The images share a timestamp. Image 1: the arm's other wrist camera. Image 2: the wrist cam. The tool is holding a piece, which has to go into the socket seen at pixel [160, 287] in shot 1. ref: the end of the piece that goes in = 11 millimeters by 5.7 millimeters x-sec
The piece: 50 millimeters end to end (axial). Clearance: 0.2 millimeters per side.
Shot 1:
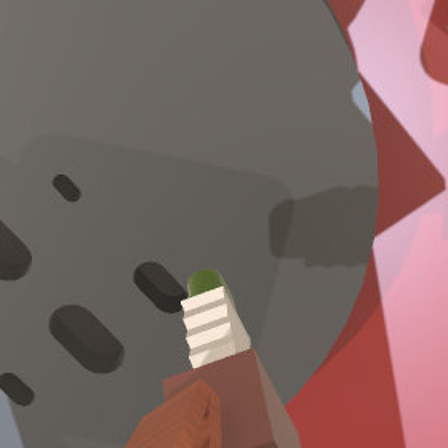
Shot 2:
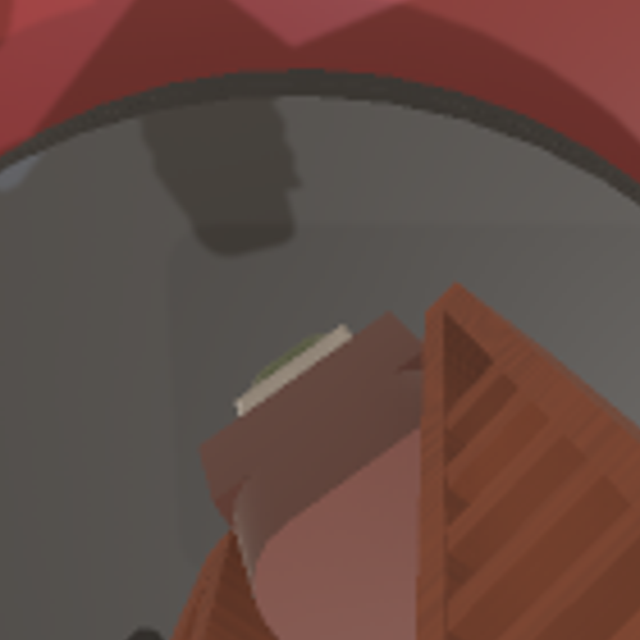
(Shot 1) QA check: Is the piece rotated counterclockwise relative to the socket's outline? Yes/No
No
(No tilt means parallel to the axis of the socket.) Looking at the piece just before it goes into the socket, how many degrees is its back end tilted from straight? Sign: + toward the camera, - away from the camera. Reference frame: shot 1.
-14°
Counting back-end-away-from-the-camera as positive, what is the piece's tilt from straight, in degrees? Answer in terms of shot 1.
14 degrees
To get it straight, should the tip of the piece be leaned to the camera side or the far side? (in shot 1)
Lean it 14° to the far side.
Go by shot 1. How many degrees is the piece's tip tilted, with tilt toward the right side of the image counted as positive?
-10°
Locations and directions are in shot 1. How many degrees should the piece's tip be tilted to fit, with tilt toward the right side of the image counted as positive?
10°
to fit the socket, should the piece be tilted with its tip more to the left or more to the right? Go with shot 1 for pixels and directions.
right
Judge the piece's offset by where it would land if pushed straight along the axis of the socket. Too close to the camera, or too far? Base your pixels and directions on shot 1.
Too close.
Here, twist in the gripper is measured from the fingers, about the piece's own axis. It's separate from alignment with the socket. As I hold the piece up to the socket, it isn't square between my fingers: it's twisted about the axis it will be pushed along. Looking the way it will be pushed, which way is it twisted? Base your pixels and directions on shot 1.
Clockwise
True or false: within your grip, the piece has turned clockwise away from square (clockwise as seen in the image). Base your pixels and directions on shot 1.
True
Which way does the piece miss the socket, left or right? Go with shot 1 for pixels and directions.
right
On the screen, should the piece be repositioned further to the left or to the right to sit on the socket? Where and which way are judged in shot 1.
It should be repositioned further to the left.
